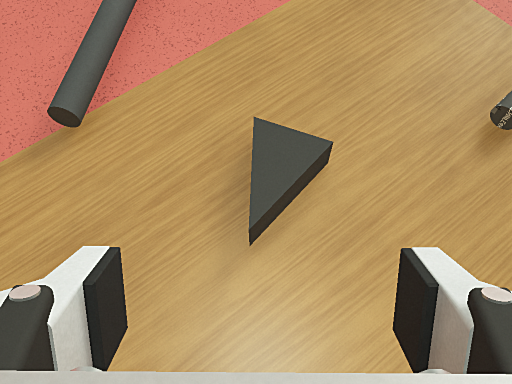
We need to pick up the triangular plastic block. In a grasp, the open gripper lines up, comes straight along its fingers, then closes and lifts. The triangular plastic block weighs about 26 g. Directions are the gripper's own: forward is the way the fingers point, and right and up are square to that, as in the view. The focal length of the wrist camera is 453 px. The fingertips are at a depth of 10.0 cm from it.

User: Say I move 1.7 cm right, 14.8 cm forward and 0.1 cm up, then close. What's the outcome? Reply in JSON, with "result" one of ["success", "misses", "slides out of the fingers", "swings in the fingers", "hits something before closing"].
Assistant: {"result": "success"}

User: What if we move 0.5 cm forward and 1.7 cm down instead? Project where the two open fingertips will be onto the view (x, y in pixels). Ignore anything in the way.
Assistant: (136, 340) and (384, 341)

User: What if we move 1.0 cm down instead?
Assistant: (128, 325) and (392, 327)

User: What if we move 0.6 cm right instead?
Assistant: (149, 288) and (421, 290)

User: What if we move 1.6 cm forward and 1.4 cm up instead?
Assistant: (138, 203) and (382, 204)
